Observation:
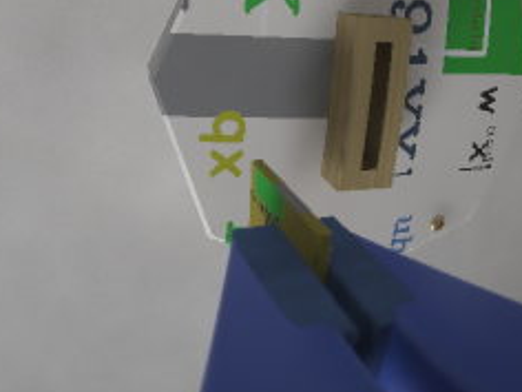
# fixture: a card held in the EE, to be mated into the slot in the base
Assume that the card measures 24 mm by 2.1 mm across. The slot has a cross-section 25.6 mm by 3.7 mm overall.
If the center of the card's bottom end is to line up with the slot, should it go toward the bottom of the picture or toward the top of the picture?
Up
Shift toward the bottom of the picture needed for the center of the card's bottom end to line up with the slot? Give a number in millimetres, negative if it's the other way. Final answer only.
-21
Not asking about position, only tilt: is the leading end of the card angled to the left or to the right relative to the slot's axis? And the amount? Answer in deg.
Left, 3°
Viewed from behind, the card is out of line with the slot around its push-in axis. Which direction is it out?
Counterclockwise
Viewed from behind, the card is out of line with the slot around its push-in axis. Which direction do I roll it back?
Clockwise
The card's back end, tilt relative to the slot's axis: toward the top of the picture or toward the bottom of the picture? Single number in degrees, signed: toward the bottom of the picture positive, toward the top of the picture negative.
-1
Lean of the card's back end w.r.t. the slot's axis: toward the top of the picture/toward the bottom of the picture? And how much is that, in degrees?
Up, 1°
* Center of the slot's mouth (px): [377, 107]
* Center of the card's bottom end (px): [254, 217]
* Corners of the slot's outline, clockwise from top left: [376, 41], [392, 42], [376, 169], [360, 170]
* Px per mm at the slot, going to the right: 4.5
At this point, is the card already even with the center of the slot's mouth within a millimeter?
Yes
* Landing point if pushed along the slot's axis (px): [253, 217]
